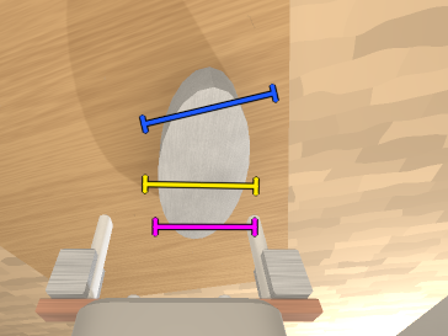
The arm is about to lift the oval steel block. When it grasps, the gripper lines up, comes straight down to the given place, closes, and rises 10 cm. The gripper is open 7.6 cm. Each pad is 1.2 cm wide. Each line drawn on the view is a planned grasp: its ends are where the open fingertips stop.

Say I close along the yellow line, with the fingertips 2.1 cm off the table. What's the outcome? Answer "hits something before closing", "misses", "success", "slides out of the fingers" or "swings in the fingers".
success
